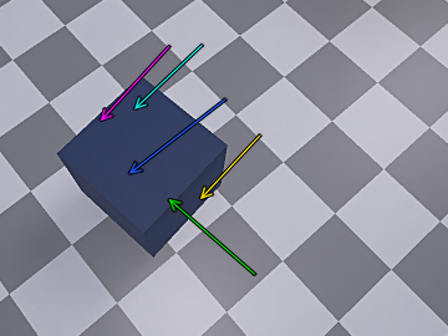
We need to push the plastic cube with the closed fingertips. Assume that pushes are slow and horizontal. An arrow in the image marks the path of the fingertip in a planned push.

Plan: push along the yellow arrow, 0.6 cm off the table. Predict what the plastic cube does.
It slides, and turns clockwise by about 35° (seen from above).
